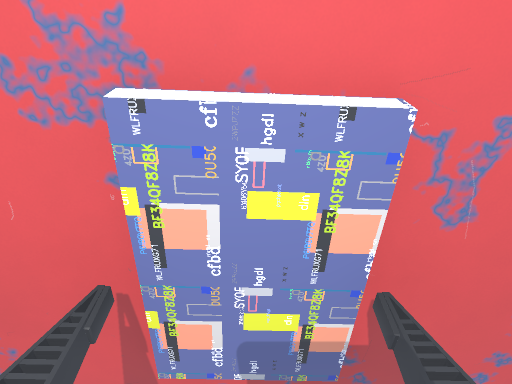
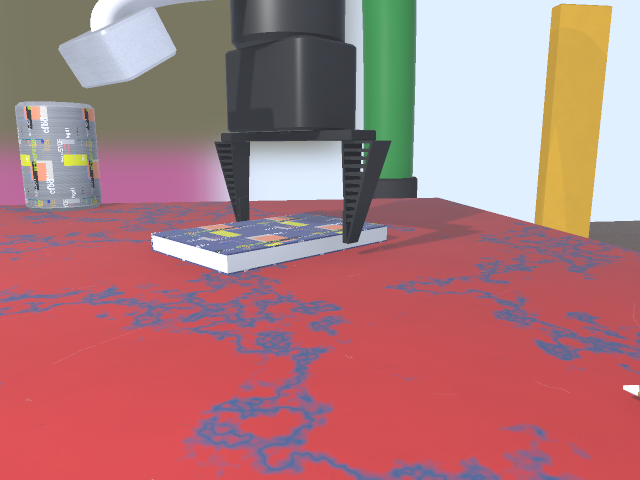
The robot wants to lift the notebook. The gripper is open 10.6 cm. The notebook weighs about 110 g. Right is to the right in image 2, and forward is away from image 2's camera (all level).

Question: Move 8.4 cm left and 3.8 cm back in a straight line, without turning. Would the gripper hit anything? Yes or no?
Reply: Yes
